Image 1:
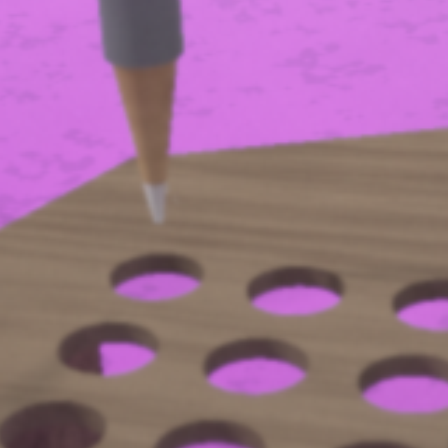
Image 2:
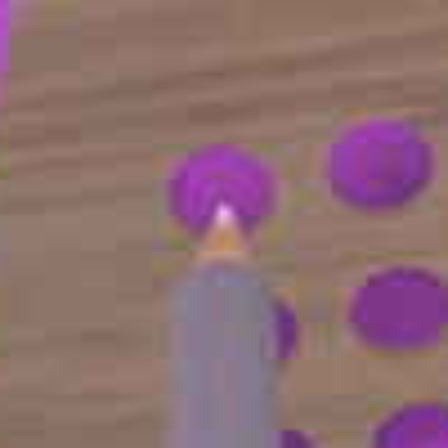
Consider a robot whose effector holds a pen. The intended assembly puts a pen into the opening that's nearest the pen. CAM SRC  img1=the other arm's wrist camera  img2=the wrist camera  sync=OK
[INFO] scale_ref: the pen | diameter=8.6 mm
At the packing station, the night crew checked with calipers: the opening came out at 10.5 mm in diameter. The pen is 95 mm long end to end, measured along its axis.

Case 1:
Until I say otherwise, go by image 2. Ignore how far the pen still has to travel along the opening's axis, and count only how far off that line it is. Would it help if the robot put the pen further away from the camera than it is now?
Yes
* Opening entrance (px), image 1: (156, 275)
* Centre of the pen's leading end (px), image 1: (158, 221)
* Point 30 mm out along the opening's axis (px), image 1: (134, 16)
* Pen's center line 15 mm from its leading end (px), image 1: (147, 93)
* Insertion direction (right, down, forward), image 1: [0.10, 0.92, 0.38]
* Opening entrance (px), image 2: (221, 195)
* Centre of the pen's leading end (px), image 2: (224, 210)
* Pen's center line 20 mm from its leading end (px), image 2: (224, 305)
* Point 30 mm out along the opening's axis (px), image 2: (221, 335)
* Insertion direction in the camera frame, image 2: [0.00, -0.38, 0.92]
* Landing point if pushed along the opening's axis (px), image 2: (224, 185)
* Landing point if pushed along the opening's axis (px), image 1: (163, 271)
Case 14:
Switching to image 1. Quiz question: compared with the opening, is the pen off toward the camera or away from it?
Away from it
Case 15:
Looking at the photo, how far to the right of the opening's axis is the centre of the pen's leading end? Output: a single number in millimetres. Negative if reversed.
0.8
